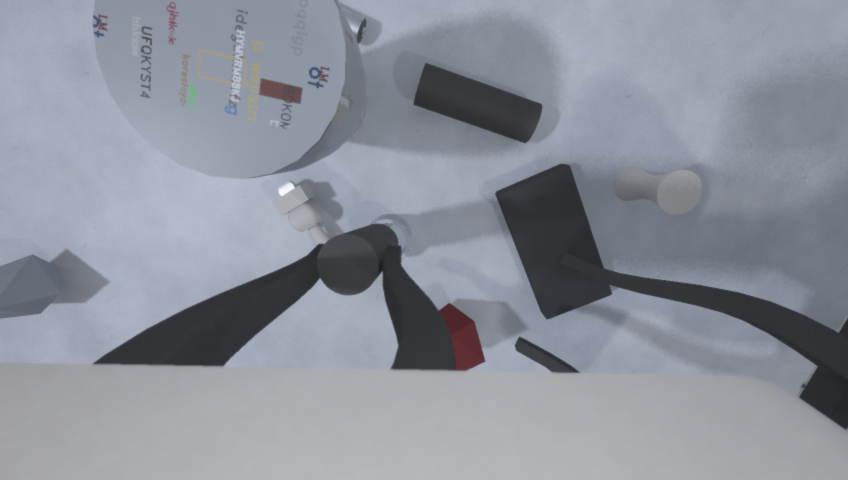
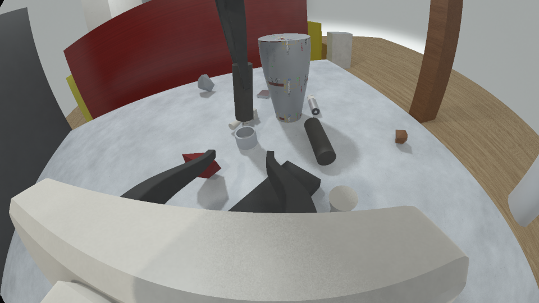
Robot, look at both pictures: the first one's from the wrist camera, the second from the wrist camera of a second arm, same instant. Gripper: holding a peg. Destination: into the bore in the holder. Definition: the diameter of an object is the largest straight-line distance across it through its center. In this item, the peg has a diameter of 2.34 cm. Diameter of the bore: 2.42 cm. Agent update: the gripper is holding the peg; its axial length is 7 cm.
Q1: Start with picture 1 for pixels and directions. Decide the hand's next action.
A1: Swing the peg's tail end 2 degrees to the right and 8 degrees toward the bottom of the picture, pivoting on its tip. Move the peg 3.0 mm to the right and 4.1 mm toward the bottom of the picture. Then push it straight in.

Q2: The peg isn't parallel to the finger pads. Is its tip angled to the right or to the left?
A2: Right

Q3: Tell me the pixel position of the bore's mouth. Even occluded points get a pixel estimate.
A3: (386, 242)

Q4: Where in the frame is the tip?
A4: (377, 244)

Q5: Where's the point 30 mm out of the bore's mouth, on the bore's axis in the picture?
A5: (381, 255)

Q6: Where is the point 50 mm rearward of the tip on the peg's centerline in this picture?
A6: (358, 257)

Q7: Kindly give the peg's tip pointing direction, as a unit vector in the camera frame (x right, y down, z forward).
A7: [0.04, -0.12, 0.99]

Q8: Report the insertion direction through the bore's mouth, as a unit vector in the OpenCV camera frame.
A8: [0.00, -0.25, 0.97]

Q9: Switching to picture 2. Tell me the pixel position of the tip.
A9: (244, 117)

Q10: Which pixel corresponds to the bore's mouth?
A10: (244, 132)

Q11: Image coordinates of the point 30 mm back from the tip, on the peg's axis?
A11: (243, 95)

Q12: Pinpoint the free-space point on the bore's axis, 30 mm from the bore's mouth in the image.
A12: (240, 113)

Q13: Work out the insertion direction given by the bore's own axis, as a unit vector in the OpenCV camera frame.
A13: [0.09, 0.74, 0.67]

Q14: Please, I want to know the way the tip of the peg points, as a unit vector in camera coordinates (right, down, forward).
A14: [-0.03, 0.80, 0.61]

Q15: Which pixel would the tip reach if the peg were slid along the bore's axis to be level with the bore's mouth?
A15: (247, 130)

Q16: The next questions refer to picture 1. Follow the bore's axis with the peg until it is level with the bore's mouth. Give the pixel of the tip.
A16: (381, 235)

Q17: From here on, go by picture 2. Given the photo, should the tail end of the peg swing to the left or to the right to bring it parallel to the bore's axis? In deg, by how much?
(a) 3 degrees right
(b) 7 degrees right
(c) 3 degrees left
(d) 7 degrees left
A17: d

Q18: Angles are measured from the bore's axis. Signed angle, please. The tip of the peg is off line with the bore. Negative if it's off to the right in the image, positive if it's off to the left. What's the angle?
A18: 7°
